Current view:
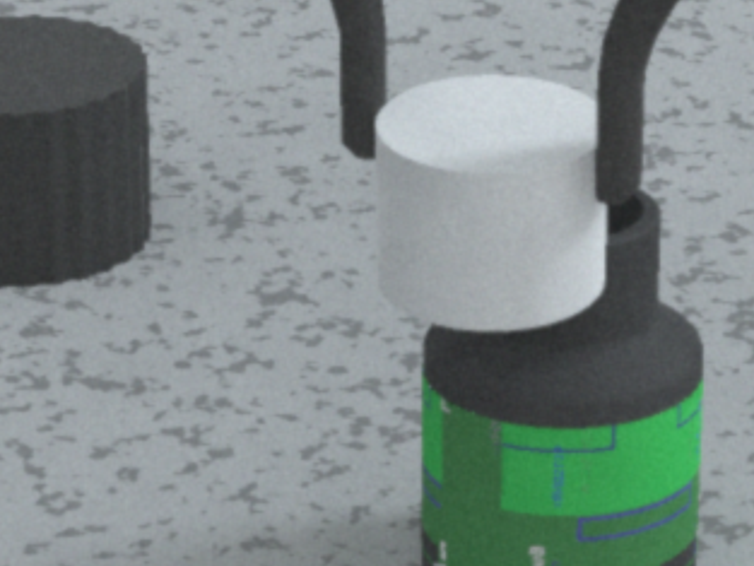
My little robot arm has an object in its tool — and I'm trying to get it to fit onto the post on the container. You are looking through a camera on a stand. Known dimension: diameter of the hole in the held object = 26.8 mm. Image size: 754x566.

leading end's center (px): [489, 279]
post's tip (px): [565, 208]
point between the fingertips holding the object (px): [489, 173]
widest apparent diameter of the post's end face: 184 px
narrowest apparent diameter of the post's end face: 73 px
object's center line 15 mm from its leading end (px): [491, 178]
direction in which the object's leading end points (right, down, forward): [0.05, 0.88, 0.48]
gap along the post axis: 0.8 mm
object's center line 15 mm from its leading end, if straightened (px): [490, 176]
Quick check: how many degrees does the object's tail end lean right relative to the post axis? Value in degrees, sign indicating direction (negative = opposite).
0
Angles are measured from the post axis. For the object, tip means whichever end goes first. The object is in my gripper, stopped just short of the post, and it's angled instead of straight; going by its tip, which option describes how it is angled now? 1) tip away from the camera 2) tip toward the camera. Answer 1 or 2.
1
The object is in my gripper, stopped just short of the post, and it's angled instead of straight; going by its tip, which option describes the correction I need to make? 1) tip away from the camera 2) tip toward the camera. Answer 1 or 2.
2
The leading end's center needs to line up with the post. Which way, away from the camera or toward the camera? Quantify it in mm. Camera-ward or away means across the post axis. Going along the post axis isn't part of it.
away, 25.9 mm
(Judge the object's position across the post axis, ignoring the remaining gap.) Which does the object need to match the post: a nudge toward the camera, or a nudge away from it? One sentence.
It needs a nudge away from the camera.
